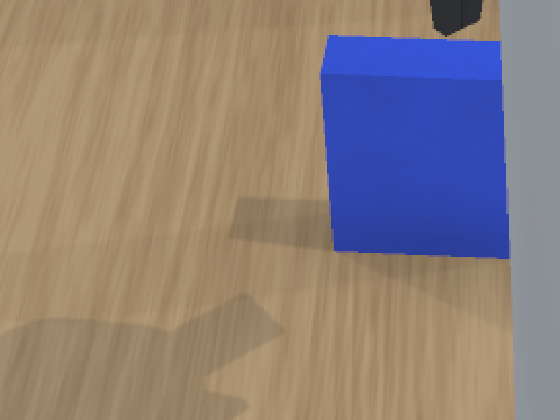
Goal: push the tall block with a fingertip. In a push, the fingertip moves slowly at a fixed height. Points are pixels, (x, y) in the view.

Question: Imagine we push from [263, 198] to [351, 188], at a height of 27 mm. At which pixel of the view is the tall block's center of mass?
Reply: [426, 150]

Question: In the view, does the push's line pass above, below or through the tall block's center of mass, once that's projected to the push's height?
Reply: Through it

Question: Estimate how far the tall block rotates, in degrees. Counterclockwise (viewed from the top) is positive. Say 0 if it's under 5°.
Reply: 0
